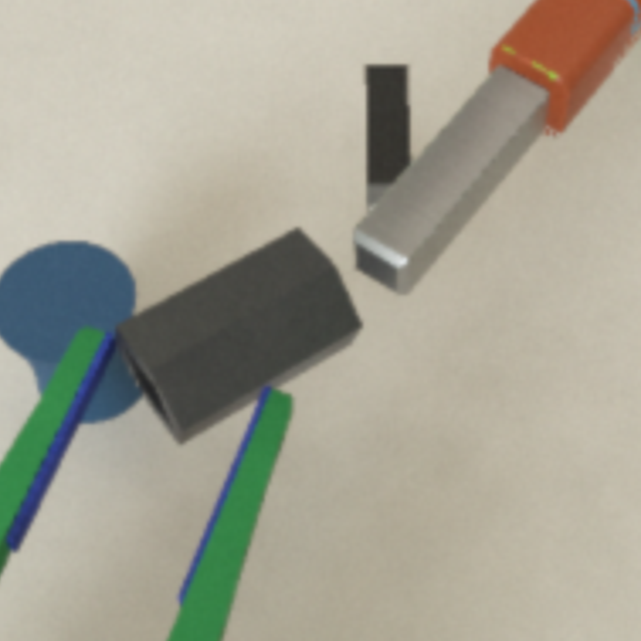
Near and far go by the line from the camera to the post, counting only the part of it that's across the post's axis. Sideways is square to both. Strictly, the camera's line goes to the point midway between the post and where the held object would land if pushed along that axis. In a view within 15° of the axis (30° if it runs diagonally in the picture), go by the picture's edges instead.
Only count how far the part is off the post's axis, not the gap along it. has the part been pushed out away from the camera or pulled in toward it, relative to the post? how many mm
pushed out away from the camera, 11.8 mm

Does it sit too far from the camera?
Yes.

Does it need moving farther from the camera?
No.

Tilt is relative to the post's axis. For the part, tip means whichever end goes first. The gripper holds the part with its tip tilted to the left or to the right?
The tip is tilted to the right.

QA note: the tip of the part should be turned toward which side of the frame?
Left

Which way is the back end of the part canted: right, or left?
It's canted left.

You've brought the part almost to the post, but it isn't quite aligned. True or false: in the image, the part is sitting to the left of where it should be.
True
